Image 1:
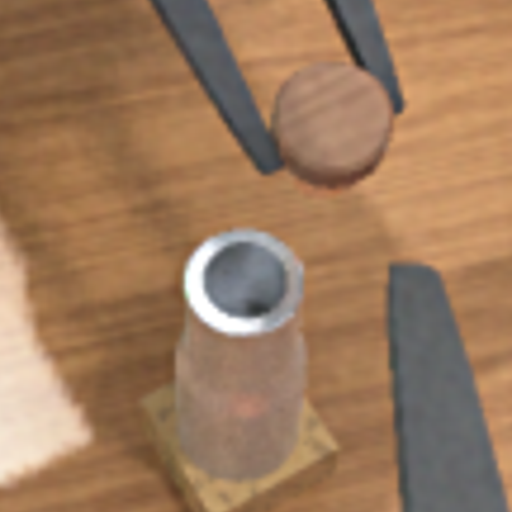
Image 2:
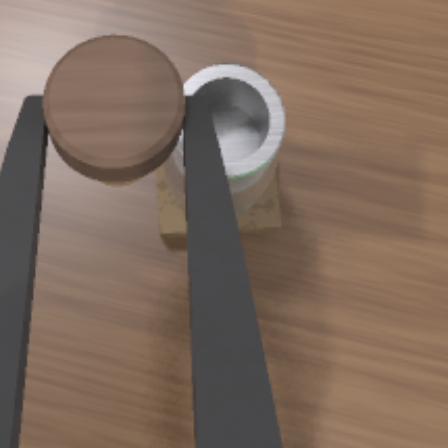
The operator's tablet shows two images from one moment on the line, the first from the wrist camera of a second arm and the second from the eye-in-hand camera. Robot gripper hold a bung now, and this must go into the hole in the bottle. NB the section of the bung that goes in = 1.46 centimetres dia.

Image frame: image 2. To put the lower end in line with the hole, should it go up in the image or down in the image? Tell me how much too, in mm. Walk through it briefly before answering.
Lower end at x=118, y=149, hole at x=227, y=118
Gap along the axis ≈ 13.5 mm
Pushed straight in, it lands at x=123, y=162
Its miss has a component of 42.7 px down in the image
Scale that way ≈ 5.54 px/mm
Offset = 42.7 / 5.54 = 7.7 mm
Final answer: 7.7 mm up
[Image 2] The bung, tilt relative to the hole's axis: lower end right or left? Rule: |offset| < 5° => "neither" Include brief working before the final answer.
Lower end at x=118, y=149
20 mm back along its center line: x=114, y=105
If it were straight, that would be at x=108, y=127
The difference has a component of 5.6 px right
At about 6.89 px/mm, that's 5.6 / 6.89 = 0.8 mm
Its upper end leans asin(0.8 / 20) = 2° that way, so its lower end points left
Final answer: neither
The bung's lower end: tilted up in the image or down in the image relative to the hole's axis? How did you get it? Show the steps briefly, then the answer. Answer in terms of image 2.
Lower end at x=118, y=149
20 mm back along its center line: x=114, y=105
If it were straight, that would be at x=108, y=127
The difference has a component of 22.4 px up in the image
At about 6.86 px/mm, that's 22.4 / 6.86 = 3.3 mm
Its upper end leans asin(3.3 / 20) = 9° that way, so its lower end points down in the image
Final answer: down
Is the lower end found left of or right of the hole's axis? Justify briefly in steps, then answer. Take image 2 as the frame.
Lower end at x=118, y=149, hole at x=227, y=118
Gap along the axis ≈ 13.5 mm
Pushed straight in, it lands at x=123, y=162
Its miss has a component of 104.9 px left
Scale that way ≈ 5.53 px/mm
Offset = 104.9 / 5.53 = 19.0 mm
Final answer: left
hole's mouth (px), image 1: x=244, y=280
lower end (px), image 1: x=320, y=166
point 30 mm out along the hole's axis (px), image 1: x=248, y=195
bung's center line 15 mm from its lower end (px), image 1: x=328, y=133
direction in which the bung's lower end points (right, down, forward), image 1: [-0.05, 0.44, 0.90]
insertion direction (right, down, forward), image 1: [-0.01, 0.58, 0.81]
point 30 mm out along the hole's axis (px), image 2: x=237, y=79
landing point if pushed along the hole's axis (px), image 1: x=316, y=204
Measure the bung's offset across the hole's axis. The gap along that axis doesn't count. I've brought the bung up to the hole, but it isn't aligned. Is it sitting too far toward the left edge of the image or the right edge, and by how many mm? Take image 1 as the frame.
The right edge, 12.0 mm
